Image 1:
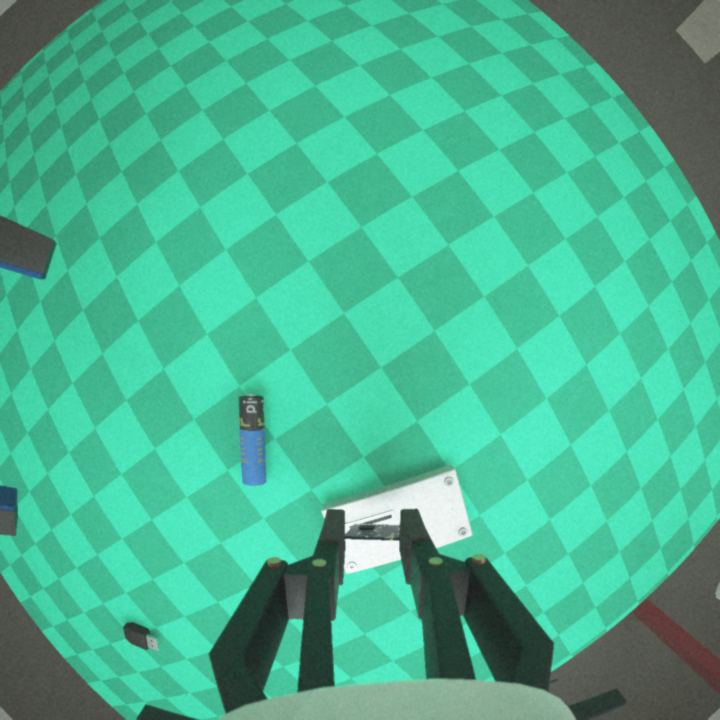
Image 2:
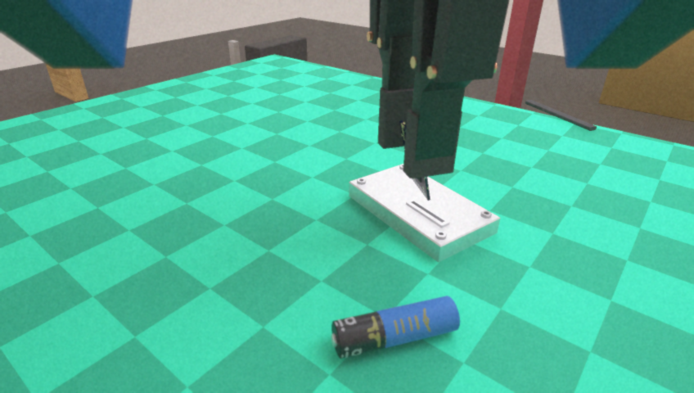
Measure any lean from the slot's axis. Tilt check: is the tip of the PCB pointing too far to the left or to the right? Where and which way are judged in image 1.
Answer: right
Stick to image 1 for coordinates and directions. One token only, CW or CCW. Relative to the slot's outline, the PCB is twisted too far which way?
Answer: CW
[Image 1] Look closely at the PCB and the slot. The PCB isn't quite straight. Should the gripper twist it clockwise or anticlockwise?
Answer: anticlockwise
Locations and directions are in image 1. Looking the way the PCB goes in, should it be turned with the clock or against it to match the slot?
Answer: Against it
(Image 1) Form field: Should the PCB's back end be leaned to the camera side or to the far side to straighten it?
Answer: The back end should be leaned 16.6° to the far side.
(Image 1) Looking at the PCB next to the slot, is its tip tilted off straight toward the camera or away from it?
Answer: Its tip is tilted off away from the camera.
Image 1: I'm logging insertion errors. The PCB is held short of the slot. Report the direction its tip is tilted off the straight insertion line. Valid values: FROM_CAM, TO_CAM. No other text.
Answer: FROM_CAM
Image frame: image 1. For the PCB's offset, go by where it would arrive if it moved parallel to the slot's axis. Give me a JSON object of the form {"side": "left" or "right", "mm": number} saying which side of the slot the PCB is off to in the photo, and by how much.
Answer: {"side": "right", "mm": 3.3}
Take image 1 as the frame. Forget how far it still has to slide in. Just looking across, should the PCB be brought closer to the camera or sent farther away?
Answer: farther away
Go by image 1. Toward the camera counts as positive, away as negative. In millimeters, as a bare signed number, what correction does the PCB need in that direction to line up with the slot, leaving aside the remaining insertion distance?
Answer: -4.4
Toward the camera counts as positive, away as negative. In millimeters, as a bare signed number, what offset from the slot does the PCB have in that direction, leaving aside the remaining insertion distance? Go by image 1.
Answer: 4.4
